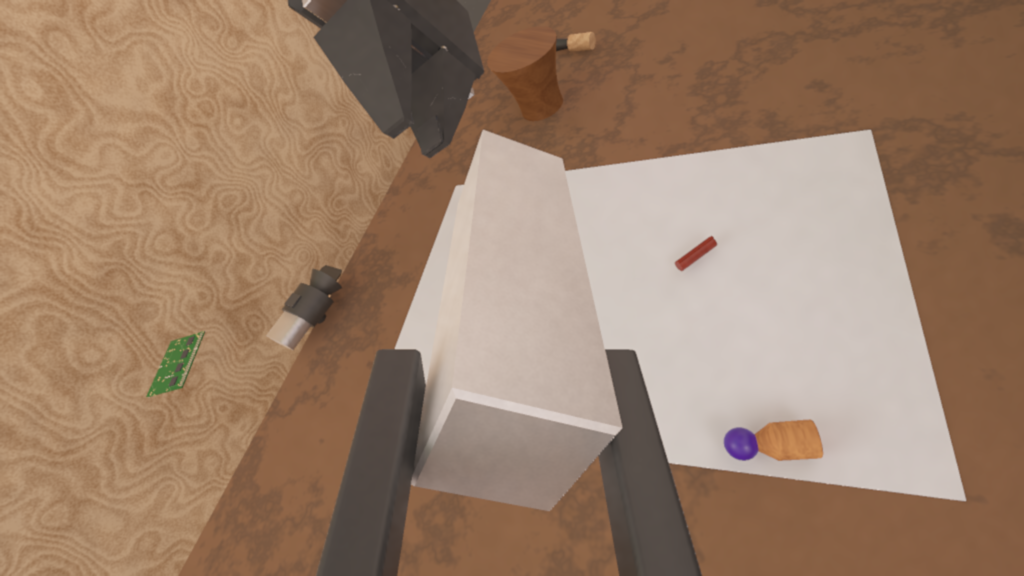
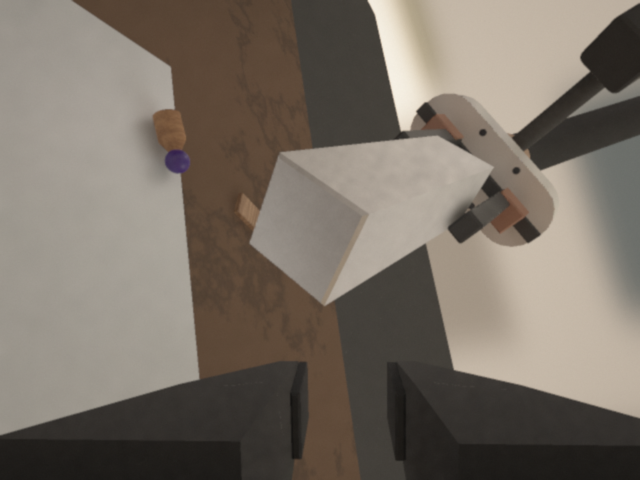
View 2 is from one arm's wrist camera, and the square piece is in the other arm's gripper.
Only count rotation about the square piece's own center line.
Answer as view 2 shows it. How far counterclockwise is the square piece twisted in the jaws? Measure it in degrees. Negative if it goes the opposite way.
19
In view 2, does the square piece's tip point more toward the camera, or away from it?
Toward
